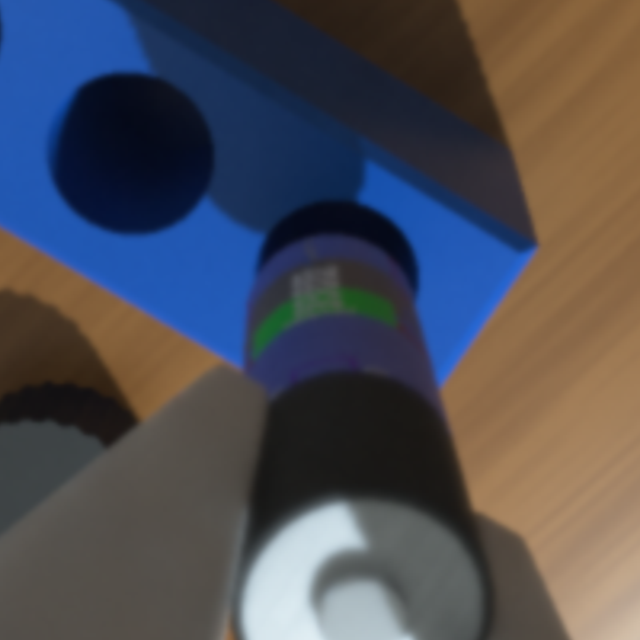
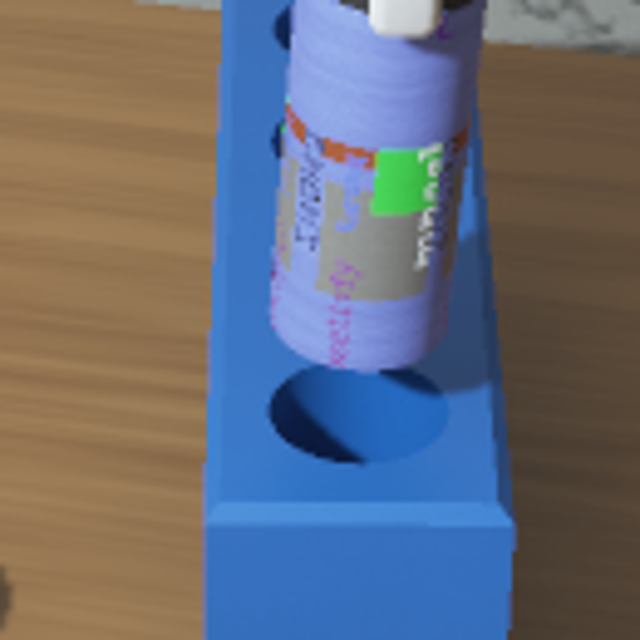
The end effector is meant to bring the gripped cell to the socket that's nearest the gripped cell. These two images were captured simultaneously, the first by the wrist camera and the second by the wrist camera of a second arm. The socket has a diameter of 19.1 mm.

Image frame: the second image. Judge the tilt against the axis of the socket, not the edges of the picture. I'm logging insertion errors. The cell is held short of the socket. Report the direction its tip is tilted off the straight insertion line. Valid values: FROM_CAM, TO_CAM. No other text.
FROM_CAM
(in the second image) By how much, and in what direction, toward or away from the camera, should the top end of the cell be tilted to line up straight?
3° away from the camera
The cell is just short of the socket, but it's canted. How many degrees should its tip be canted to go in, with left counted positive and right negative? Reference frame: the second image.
-4°
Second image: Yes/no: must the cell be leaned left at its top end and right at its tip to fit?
yes
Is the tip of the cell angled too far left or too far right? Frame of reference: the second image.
Too far left
